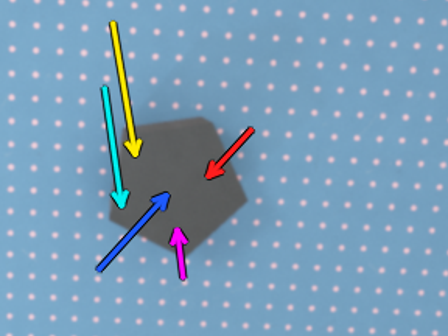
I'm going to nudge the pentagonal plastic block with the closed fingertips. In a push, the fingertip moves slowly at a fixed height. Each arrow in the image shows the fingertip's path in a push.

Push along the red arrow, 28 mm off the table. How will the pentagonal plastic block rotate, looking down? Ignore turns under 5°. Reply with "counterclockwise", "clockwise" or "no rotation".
clockwise
